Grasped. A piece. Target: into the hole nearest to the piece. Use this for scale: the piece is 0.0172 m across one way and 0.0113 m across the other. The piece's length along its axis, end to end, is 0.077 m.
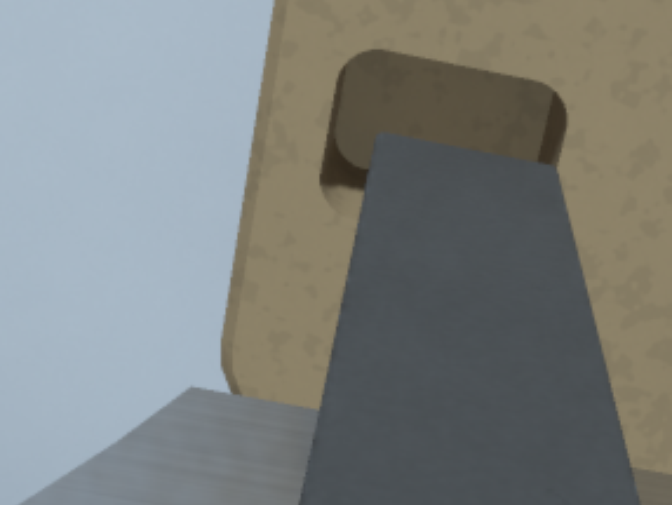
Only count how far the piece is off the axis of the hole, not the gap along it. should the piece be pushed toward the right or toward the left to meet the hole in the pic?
toward the left

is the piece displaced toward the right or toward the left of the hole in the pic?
toward the right

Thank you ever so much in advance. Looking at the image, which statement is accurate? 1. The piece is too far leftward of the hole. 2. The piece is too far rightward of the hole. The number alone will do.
2
